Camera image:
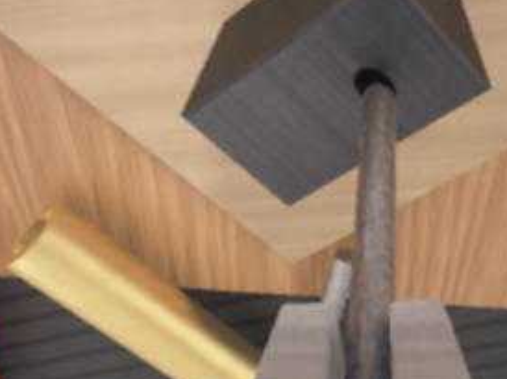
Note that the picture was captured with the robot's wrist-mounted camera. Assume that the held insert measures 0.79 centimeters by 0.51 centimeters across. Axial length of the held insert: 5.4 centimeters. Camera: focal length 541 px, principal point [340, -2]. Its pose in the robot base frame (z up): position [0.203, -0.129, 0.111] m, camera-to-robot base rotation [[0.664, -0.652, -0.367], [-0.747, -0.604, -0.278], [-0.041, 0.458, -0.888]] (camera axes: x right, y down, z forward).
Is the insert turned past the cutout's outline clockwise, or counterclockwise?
clockwise
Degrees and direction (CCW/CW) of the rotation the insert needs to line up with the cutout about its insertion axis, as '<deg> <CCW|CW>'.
33.6 CCW
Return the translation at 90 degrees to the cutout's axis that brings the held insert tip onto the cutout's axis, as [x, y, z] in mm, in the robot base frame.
[-0.2, 0.7, 0.0]
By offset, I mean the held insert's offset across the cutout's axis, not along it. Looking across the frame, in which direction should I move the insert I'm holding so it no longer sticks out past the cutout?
To the left.
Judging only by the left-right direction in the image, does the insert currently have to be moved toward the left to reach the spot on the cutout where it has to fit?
Yes
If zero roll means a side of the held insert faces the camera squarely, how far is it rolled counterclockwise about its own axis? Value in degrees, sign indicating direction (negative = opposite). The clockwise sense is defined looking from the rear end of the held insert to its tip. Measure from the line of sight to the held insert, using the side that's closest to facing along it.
5.6
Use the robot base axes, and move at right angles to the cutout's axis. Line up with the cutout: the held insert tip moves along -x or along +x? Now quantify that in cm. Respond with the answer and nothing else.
-x, 0.02 cm
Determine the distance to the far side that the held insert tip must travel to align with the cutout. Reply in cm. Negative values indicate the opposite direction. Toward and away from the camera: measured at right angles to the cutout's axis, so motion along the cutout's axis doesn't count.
-0.04
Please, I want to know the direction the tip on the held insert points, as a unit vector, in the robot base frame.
[0.16, 0.08, -0.98]
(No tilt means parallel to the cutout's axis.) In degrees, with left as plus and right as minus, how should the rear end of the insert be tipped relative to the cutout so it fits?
-3.0°
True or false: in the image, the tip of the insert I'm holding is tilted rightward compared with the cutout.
True
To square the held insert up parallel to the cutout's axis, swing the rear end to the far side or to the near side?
near side
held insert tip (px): [379, 101]
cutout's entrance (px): [374, 87]
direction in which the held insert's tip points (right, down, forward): [0.08, -0.60, 0.79]
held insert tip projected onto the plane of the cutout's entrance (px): [378, 88]
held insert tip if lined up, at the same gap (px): [375, 99]
